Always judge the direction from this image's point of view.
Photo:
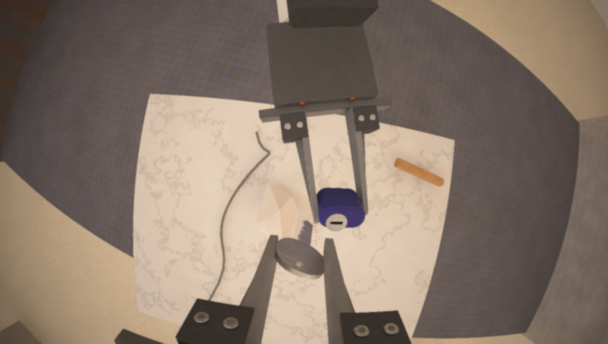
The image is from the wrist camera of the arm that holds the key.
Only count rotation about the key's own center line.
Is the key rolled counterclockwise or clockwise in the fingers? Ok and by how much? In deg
clockwise, 23°

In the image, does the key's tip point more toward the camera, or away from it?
away

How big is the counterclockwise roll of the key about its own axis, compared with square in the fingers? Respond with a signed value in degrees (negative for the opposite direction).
-23
